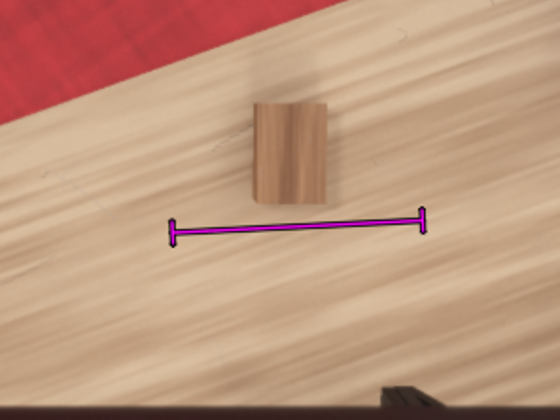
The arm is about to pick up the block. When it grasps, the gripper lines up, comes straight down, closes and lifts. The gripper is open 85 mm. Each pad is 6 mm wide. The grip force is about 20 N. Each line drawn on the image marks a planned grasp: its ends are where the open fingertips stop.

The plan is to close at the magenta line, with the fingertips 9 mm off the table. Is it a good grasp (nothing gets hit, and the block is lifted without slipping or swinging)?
No.
